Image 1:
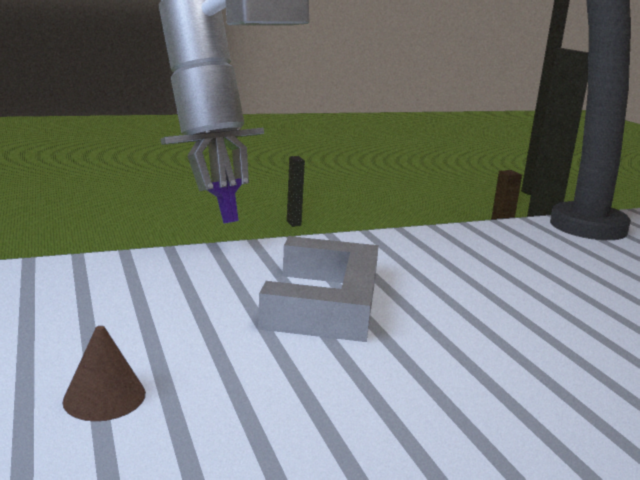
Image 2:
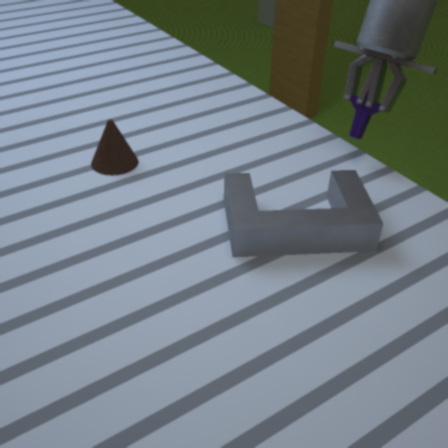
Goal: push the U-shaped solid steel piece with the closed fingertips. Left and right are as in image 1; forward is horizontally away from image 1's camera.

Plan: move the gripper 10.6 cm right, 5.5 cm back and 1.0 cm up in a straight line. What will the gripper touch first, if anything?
Nothing
